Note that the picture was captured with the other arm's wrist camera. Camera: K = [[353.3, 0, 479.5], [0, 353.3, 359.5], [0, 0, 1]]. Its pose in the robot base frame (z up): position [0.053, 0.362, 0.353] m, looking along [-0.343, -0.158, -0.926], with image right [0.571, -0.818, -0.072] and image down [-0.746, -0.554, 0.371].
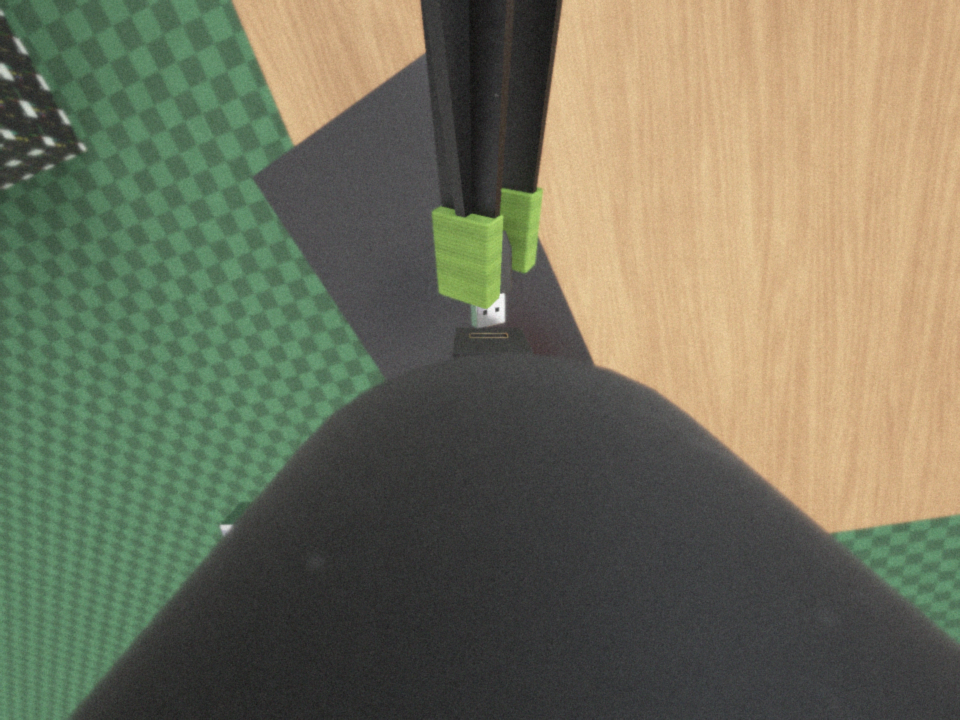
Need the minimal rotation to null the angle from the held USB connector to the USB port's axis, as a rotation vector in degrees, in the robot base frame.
[-3, 5, -2]

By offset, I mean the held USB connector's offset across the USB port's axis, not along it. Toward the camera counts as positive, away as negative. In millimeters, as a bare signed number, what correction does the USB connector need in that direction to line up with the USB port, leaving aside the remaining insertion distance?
13.1

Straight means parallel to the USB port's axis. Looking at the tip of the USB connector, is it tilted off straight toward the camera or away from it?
Away

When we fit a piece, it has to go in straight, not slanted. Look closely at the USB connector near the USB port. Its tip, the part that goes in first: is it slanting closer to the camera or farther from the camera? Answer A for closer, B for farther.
B

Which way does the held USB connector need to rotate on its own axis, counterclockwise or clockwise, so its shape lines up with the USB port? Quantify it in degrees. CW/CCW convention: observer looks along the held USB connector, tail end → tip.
clockwise, 30°

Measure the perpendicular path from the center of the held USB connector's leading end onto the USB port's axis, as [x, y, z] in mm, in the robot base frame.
[0.7, -0.4, 13.1]

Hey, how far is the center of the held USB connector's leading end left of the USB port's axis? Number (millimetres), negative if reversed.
0.1

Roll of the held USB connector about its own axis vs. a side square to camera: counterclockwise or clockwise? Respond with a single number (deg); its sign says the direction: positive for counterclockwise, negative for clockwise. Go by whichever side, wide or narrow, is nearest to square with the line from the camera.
32

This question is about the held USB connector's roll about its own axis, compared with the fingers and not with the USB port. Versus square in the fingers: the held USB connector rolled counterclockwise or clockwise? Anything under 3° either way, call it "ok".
clockwise

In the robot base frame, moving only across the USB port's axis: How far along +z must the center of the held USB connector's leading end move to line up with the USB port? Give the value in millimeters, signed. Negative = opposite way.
13.1
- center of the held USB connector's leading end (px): [488, 324]
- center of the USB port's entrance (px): [488, 335]
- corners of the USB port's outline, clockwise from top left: [470, 333], [506, 333], [507, 337], [470, 337]
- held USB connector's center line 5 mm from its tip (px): [488, 311]
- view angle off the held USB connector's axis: 70°
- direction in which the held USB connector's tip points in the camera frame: [0.03, 0.90, 0.43]
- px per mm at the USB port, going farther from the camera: 0.8

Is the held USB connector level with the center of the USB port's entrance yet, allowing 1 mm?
yes
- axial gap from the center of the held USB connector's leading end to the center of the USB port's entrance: 0.7 mm
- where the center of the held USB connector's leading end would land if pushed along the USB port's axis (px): [488, 325]
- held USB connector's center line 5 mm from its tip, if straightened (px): [488, 310]
